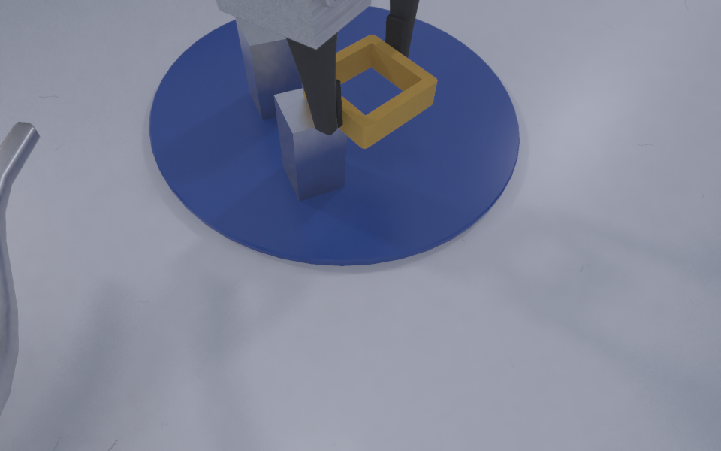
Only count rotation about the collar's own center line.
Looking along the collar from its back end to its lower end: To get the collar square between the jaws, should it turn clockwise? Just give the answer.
no
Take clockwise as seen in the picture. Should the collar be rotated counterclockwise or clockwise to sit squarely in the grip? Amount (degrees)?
counterclockwise, 15.3°
